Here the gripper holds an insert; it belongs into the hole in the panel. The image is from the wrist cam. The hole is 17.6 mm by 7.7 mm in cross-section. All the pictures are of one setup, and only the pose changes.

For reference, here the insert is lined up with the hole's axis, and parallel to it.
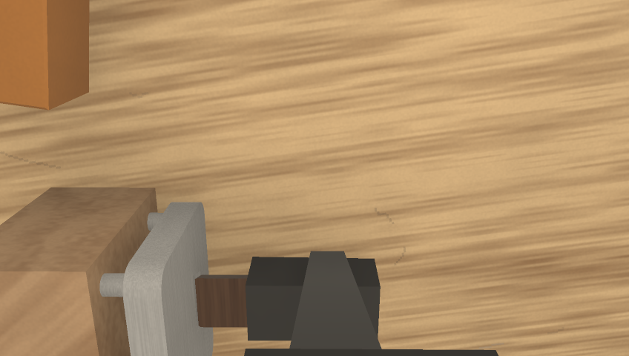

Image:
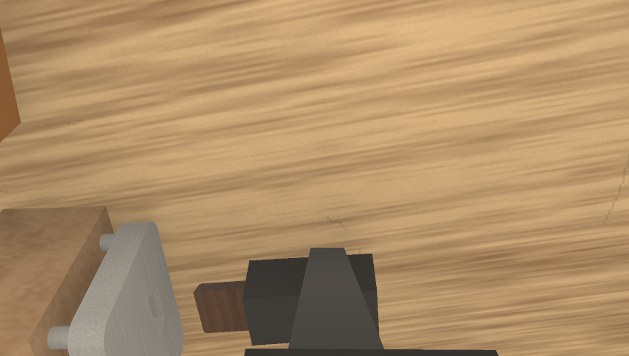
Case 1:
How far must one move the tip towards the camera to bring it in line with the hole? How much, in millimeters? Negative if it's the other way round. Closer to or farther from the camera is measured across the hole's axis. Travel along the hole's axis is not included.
-4.3
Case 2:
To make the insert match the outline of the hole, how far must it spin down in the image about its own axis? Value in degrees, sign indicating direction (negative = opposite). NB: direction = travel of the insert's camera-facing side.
3
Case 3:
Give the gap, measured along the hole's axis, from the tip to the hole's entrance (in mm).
13.2

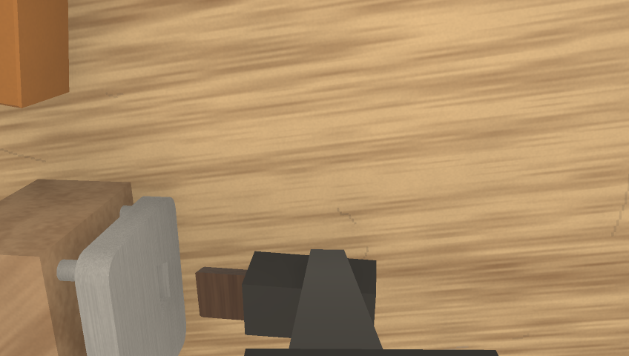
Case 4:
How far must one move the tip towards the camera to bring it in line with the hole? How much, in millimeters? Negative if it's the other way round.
-4.8
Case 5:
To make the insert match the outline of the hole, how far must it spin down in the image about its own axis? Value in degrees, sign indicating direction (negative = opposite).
-6
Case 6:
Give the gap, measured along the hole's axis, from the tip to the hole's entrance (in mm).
12.1

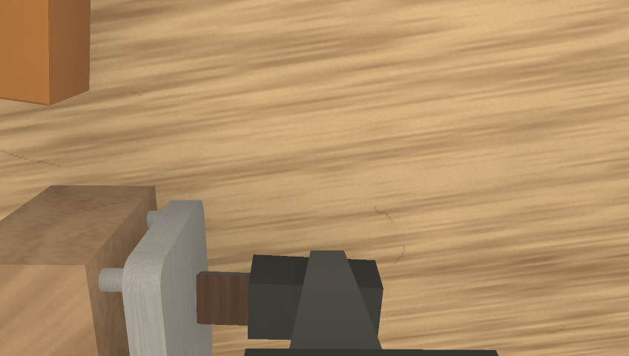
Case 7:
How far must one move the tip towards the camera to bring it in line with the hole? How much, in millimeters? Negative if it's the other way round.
-1.7
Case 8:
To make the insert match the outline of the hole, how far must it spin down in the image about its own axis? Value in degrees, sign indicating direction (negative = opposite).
-1
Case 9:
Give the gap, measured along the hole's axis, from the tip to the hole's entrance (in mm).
0.5

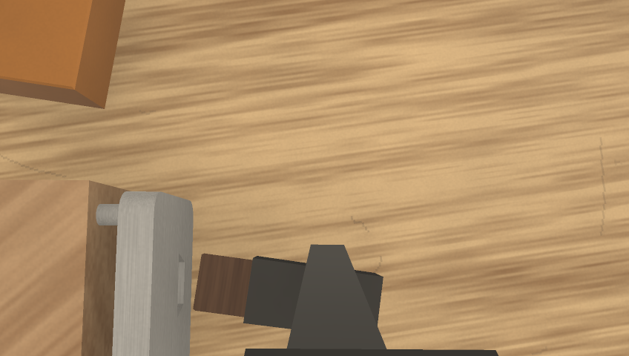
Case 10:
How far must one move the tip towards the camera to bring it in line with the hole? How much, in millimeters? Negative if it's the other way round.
-4.3
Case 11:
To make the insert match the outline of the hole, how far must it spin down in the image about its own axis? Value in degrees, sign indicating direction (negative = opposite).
0
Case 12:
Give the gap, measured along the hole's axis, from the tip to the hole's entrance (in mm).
5.7

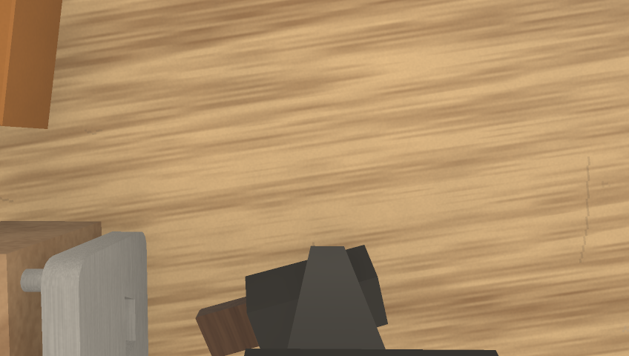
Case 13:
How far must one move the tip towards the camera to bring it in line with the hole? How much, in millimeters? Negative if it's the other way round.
0.9
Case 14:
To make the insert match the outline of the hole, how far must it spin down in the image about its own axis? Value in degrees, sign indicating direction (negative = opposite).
-23
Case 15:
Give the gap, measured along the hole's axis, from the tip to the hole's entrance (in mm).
19.9

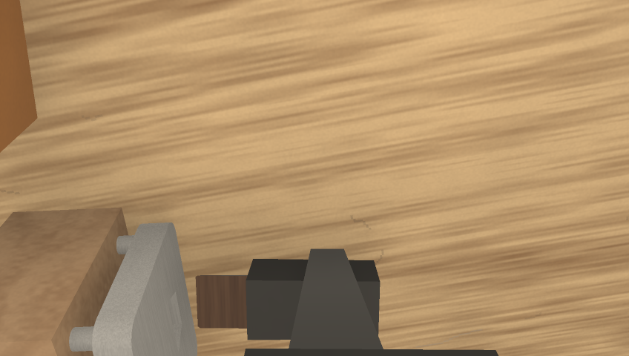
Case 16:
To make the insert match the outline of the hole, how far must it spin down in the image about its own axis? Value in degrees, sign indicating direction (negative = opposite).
17
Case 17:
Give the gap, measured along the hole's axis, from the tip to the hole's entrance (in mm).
6.3

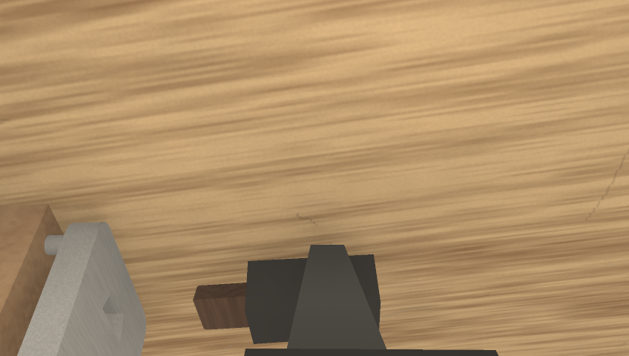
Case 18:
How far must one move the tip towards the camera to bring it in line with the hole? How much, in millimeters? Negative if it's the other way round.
2.7
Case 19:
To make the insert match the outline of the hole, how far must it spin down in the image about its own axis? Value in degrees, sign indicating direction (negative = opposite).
0
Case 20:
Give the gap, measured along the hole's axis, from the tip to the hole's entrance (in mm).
21.8
